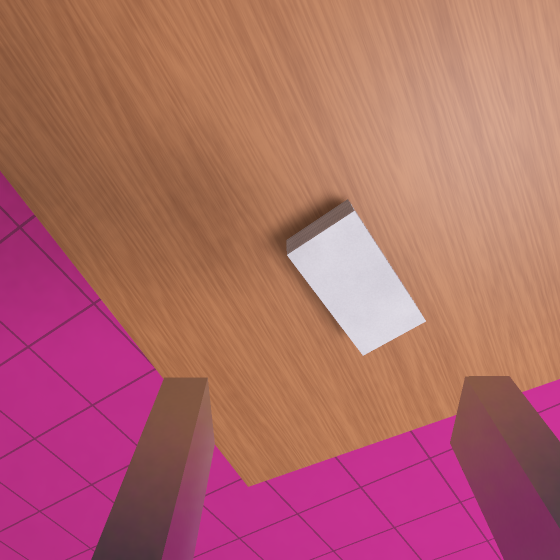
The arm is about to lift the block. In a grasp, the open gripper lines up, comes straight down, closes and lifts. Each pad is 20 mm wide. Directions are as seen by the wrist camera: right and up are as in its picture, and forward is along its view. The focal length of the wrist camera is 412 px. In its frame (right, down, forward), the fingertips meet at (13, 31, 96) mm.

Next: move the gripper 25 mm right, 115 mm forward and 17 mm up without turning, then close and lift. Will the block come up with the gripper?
No
